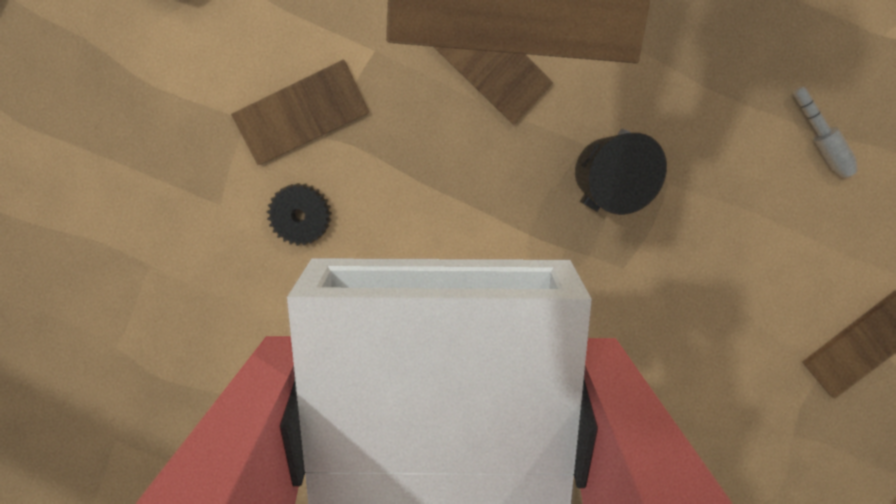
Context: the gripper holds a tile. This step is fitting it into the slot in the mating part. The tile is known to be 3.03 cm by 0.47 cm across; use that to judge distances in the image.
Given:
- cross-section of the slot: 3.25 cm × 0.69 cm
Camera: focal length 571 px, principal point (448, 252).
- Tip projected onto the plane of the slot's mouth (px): (504, 283)
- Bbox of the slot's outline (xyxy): [320, 267, 559, 287]
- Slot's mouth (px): (440, 277)
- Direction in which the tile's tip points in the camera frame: [-0.08, 0.94, 0.34]
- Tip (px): (514, 53)
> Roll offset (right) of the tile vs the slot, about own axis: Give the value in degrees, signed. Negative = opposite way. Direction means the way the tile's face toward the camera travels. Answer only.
11
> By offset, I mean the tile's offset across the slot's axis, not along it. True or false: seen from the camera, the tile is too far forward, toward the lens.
True
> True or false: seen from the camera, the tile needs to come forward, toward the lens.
False
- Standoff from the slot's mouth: 30.1 mm
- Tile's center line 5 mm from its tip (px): (519, 8)
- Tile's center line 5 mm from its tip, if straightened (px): (516, 7)
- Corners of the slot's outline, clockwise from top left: (330, 267), (550, 268), (559, 287), (320, 286)
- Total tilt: 4 degrees
